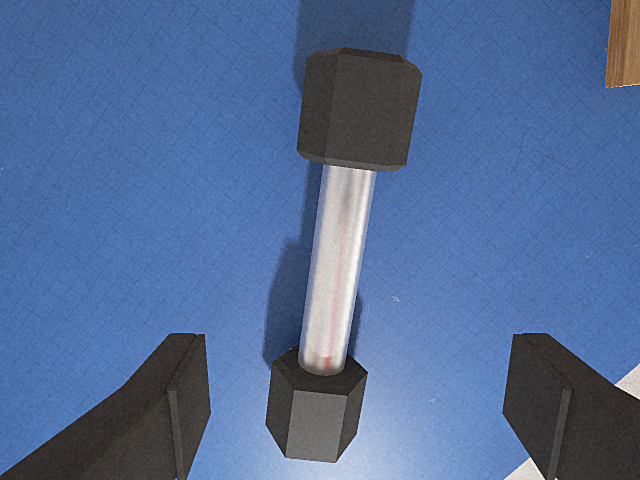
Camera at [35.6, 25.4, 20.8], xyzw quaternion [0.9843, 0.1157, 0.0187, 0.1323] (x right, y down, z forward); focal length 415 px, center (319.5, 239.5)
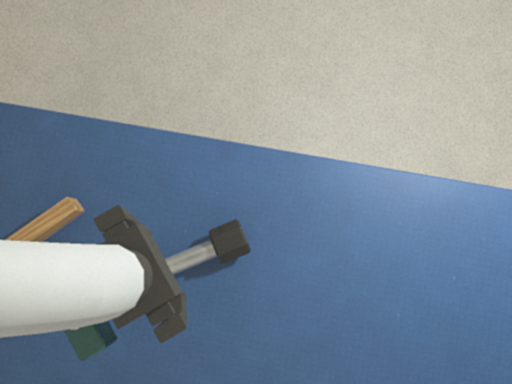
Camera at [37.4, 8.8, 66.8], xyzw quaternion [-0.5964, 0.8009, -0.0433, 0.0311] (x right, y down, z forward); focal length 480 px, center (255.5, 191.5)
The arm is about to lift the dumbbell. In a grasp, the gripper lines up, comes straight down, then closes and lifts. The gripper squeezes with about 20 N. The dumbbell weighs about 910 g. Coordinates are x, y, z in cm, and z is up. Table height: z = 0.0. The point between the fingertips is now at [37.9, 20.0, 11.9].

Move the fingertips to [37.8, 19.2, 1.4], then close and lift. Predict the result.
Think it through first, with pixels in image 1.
Open fingertips: [258, 265] and [406, 265]
Their height above the table: 1.4 cm
Way in: clear.
The fingers overlap it by 1.9 cm from their tips.
Width at the pads: 2.6 cm
Once gripped, the pads press on it about 5° from head-on.
Weight: about 910 g
Center of mass: [334, 269], 0.0 cm horizontally from the middle of where it's gripped
The pads can hold that.
Answer: It's held firmly, and lifts cleanly.

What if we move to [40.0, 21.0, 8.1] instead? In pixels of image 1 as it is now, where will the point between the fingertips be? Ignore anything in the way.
[416, 294]

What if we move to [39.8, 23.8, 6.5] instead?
[425, 202]

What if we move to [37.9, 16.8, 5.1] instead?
[323, 345]

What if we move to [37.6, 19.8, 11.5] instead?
[345, 368]

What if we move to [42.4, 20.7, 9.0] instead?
[495, 328]

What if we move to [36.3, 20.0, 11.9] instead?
[293, 360]

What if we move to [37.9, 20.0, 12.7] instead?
[361, 394]

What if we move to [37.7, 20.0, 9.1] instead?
[342, 319]
